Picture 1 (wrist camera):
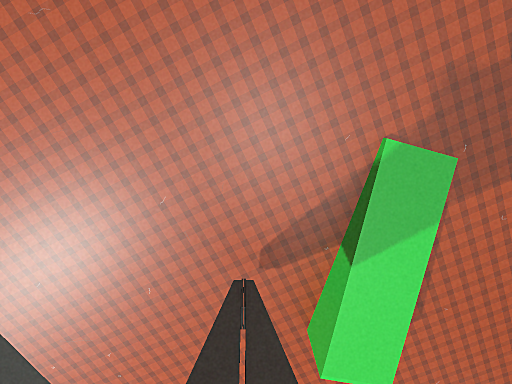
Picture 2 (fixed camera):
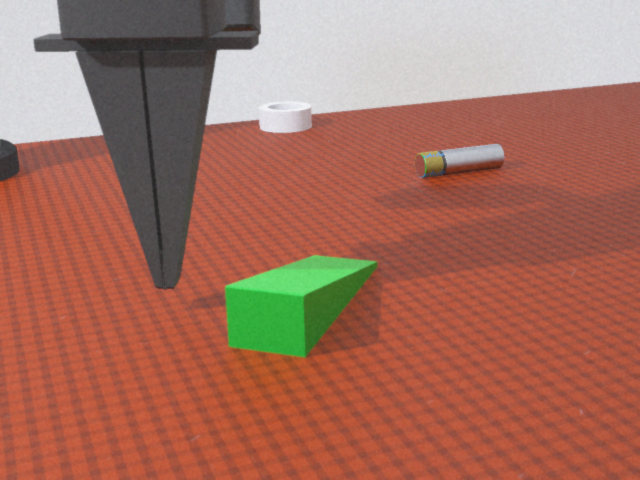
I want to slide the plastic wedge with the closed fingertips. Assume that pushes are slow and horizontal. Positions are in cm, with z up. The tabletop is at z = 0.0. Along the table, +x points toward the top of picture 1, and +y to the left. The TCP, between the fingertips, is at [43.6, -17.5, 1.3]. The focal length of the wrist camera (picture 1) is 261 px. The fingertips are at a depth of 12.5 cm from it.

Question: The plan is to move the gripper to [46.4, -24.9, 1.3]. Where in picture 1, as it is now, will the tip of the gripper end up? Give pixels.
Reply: [403, 232]

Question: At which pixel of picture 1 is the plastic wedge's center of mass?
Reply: [370, 288]

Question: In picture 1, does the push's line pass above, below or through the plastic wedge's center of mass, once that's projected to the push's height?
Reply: Above it

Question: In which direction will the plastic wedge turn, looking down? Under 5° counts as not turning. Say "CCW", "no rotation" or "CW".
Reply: CW
